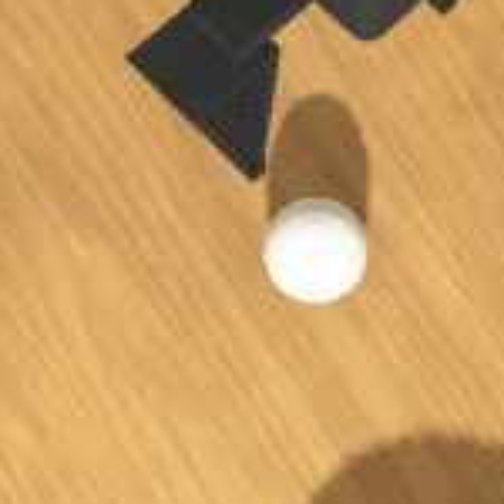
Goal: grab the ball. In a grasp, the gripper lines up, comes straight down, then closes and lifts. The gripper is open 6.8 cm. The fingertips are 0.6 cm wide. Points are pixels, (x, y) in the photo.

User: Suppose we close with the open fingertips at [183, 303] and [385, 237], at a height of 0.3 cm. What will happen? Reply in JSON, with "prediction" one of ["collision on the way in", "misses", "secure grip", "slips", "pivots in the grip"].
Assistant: {"prediction": "secure grip"}
